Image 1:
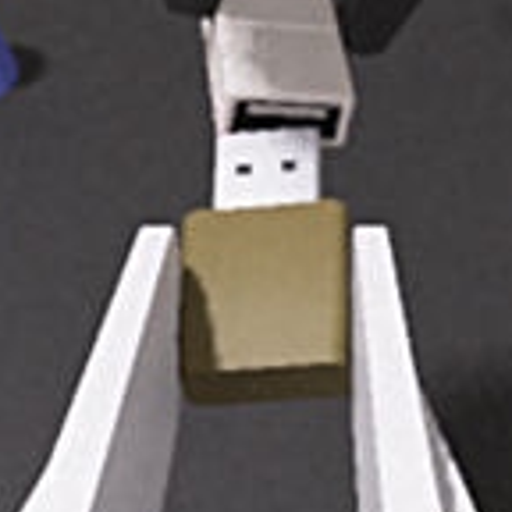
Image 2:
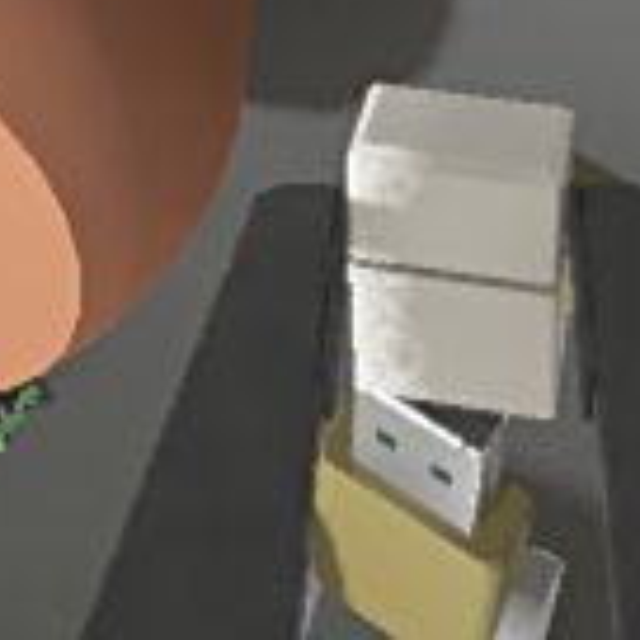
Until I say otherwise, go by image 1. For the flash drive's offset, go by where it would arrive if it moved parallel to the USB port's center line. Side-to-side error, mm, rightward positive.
-2 mm
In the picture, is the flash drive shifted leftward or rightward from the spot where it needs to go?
It's shifted leftward.
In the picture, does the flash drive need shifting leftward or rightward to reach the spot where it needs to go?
It needs shifting rightward.
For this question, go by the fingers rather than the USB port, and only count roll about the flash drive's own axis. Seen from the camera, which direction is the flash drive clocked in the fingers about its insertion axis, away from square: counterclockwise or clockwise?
counterclockwise
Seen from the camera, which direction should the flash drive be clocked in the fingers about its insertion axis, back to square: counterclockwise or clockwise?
clockwise
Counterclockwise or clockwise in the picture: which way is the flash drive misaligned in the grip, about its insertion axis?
counterclockwise
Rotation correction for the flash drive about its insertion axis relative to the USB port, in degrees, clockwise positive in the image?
+19
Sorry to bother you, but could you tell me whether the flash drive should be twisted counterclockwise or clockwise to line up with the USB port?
Clockwise
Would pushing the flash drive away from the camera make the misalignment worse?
No
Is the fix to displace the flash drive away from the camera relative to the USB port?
Yes
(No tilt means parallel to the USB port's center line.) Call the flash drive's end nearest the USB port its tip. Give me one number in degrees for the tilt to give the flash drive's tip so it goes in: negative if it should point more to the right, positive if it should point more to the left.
+8°
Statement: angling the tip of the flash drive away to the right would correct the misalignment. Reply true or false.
false
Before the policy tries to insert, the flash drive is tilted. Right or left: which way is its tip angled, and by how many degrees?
Right, 8 degrees
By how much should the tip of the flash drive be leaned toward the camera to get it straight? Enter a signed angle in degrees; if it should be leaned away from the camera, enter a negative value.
-7°
